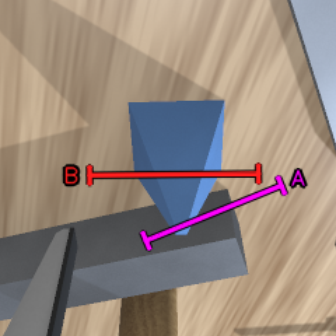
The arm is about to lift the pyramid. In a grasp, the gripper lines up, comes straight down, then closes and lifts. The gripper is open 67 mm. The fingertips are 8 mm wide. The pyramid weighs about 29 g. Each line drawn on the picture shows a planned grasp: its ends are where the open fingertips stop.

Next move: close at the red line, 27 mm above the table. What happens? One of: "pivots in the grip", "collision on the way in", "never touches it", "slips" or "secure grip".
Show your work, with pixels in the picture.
Open fingertips: (89, 175) and (258, 173)
Way in: clear.
The fingers overlap it by 23 mm from their tips.
Width at the pads: 21 mm
Once gripped, the pads press on it about 20° from head-on.
Weight: about 29 g
Center of mass: (178, 159), 4 mm horizontally from the middle of where it's gripped
The pads can hold that.
Answer: secure grip
